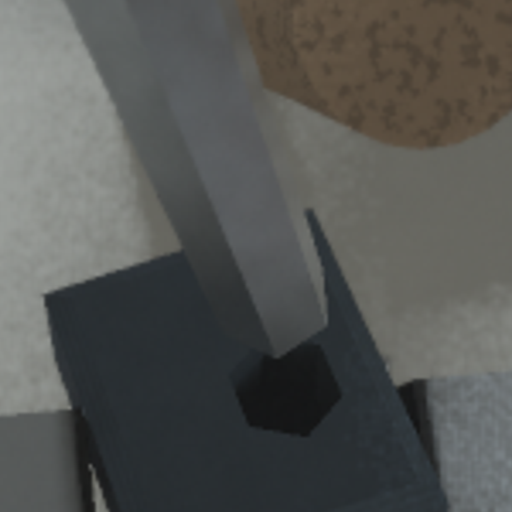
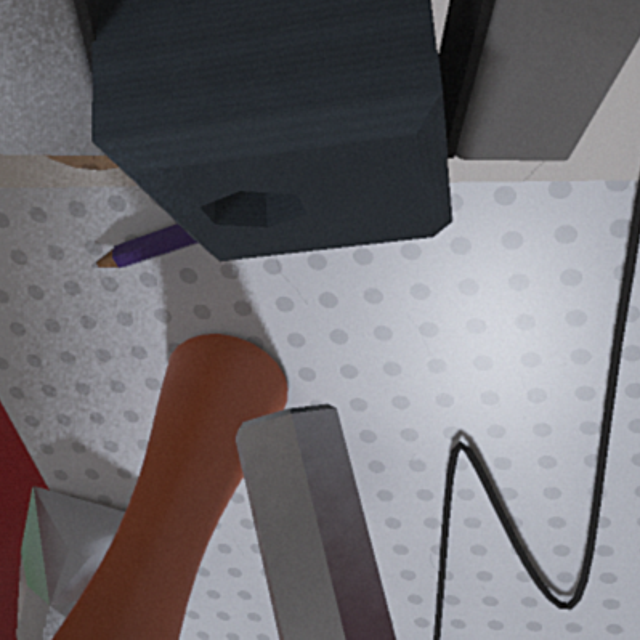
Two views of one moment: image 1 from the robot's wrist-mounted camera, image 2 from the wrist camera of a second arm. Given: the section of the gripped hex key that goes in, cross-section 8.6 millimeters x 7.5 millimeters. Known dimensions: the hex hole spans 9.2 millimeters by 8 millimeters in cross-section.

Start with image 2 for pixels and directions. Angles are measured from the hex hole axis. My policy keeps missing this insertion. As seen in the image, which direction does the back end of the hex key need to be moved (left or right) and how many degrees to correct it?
Left, 10 degrees
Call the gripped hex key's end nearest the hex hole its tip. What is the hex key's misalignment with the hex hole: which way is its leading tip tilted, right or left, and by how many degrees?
Left, 10 degrees
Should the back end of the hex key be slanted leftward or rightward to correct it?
It should be slanted leftward.
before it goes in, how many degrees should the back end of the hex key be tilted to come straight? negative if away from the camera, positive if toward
-2°
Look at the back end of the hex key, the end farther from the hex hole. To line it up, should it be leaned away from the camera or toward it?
Away
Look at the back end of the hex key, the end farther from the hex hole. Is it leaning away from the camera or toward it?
Toward it
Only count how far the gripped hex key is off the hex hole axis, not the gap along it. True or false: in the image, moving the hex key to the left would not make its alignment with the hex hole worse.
True
